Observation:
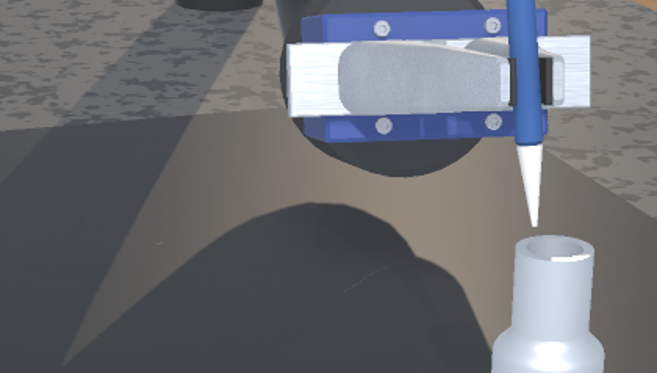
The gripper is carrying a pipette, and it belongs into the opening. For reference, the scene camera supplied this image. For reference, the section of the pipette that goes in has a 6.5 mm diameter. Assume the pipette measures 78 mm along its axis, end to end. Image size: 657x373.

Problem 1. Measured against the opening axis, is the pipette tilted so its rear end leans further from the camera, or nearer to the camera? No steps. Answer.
further
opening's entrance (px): (554, 248)
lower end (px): (534, 226)
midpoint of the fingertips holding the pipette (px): (531, 81)
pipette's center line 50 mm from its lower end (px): (521, 23)
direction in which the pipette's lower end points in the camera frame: [0.08, 0.99, 0.15]
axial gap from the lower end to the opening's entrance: 4.1 mm
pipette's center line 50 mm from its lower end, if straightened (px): (546, 27)
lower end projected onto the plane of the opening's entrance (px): (533, 242)
